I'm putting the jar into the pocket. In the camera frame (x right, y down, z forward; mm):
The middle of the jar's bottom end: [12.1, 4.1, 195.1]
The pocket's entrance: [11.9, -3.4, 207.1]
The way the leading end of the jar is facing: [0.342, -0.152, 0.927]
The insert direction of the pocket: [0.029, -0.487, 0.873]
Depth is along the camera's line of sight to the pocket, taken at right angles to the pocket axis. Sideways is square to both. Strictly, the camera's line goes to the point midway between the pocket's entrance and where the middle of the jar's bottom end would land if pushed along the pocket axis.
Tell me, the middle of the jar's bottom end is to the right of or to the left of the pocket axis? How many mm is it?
Right, 1 mm
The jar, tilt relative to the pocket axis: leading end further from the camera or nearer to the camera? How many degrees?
Further, 21°
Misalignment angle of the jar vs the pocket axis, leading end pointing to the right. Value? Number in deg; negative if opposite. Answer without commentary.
17
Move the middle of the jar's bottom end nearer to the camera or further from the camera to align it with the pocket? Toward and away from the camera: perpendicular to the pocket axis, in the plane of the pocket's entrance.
Nearer
